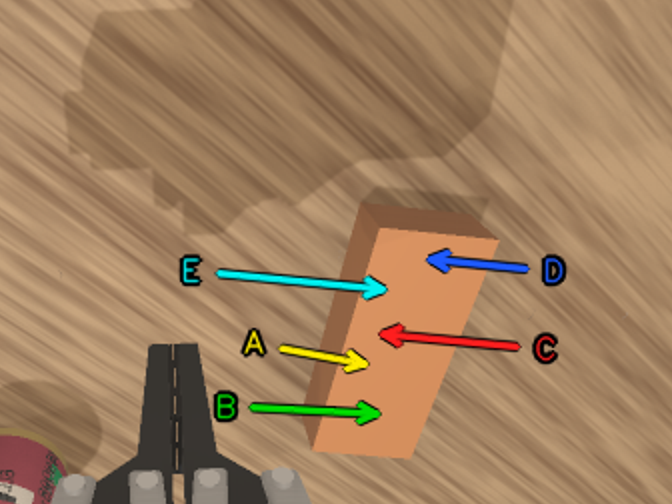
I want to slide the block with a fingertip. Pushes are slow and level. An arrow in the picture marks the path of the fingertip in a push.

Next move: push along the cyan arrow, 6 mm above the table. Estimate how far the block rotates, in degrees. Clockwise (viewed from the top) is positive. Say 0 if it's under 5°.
20
